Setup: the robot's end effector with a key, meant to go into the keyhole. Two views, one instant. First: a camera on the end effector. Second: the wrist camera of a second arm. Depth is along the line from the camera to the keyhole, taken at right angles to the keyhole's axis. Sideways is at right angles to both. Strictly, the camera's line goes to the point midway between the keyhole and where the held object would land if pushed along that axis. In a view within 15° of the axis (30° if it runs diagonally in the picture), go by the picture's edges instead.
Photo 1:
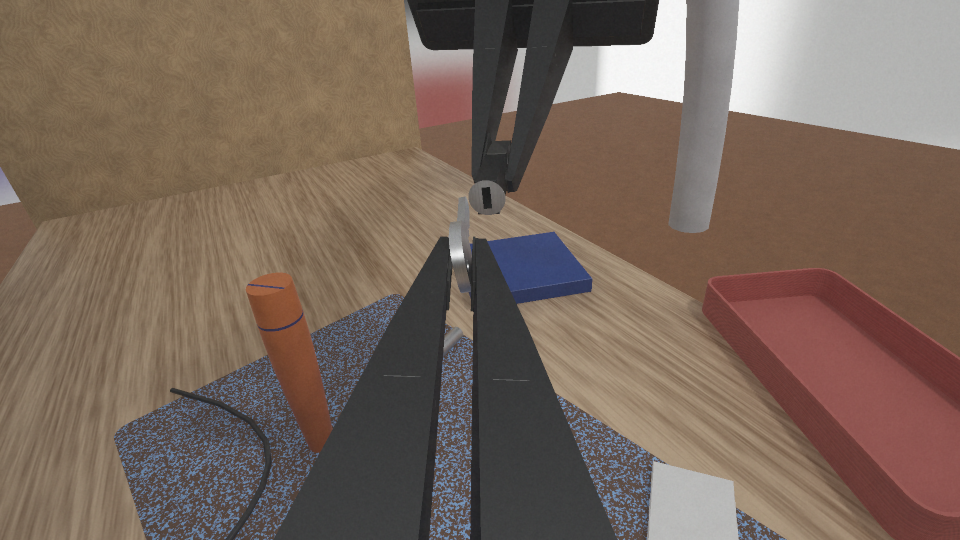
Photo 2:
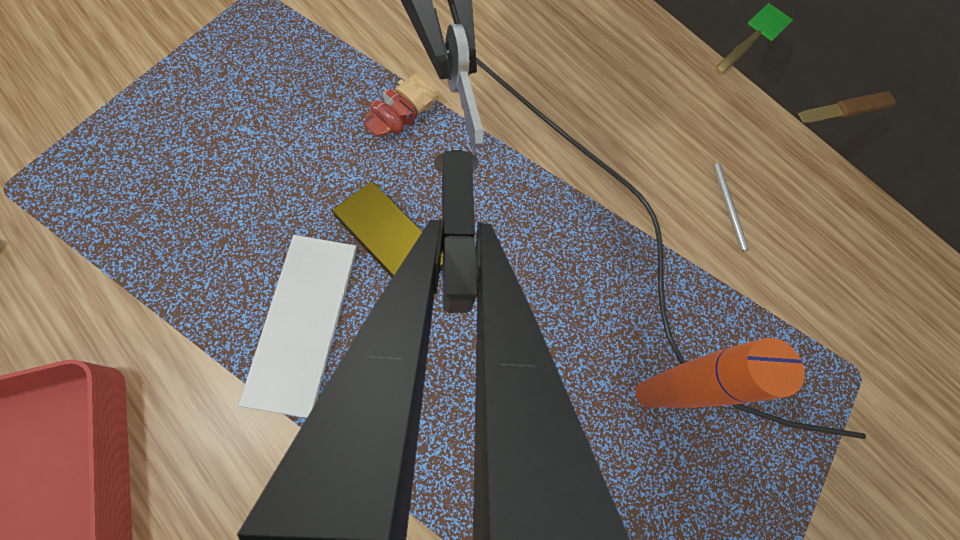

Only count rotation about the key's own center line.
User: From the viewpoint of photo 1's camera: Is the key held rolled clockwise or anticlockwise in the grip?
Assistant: Anticlockwise

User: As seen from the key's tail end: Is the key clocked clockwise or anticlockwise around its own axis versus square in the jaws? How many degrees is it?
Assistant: Anticlockwise, 14°

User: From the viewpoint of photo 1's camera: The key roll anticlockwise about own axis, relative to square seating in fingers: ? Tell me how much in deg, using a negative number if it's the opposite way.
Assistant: +14

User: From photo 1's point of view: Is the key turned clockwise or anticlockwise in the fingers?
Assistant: Anticlockwise
